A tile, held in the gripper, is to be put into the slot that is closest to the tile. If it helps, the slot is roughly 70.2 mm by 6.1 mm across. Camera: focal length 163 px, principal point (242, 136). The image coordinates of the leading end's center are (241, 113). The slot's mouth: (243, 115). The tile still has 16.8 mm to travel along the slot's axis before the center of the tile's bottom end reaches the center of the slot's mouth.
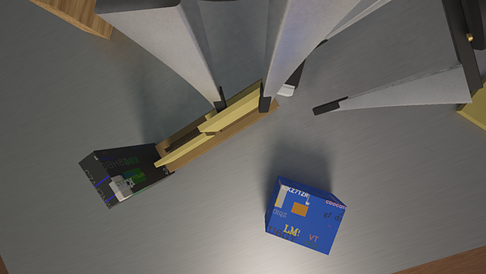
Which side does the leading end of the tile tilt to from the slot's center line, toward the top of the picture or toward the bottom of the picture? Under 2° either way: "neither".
neither

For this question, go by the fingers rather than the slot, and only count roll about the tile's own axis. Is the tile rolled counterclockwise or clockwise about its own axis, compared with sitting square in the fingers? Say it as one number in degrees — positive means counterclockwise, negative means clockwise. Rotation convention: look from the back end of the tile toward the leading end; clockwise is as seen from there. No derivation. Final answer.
+26

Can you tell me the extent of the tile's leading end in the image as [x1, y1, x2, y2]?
[215, 95, 269, 131]

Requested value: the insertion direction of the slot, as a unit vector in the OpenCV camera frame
[0.11, -0.05, 0.99]

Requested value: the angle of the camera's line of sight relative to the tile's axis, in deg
9°

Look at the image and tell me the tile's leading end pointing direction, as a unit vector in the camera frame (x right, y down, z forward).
[0.11, -0.05, 0.99]

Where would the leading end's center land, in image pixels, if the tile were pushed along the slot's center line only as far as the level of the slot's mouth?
(243, 115)

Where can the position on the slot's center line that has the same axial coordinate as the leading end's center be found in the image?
(241, 114)
